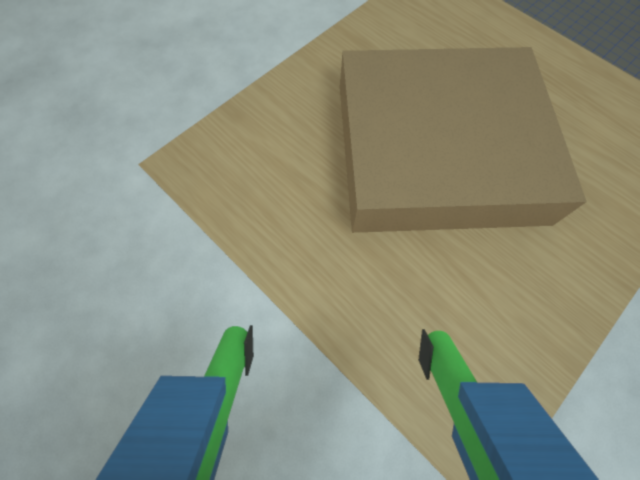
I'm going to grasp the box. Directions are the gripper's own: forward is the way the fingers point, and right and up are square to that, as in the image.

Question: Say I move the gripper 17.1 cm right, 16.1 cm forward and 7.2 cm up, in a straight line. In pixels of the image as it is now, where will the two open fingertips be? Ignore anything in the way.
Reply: [496, 157] and [589, 159]

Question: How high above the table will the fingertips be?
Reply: 2.6 cm

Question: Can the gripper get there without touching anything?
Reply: No.

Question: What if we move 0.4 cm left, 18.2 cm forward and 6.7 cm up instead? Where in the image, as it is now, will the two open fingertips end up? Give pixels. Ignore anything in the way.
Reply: [282, 155] and [370, 158]

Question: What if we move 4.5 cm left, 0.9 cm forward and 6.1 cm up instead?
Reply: [148, 202] and [325, 206]

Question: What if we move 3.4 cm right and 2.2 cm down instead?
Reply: [325, 383] and [485, 386]

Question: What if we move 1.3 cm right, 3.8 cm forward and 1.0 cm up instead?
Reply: [288, 286] and [427, 289]
